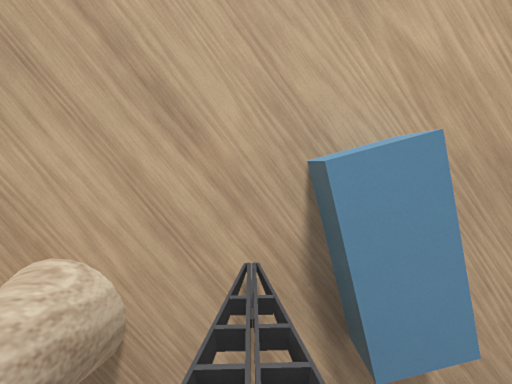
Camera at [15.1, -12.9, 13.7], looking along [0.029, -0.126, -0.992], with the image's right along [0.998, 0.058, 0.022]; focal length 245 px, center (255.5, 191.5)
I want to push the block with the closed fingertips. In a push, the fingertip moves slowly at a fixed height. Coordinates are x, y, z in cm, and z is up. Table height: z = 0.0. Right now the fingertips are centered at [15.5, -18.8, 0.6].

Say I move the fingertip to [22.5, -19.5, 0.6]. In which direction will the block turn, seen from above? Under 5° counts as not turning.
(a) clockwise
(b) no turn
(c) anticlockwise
c
